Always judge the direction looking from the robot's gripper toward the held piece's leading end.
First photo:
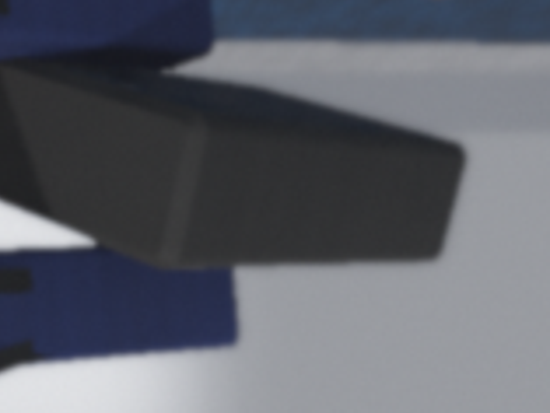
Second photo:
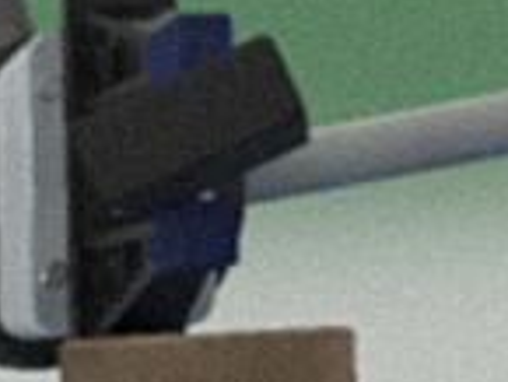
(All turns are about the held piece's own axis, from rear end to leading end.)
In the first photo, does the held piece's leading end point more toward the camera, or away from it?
Away

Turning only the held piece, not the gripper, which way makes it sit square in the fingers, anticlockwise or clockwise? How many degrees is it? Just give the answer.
22 degrees anticlockwise
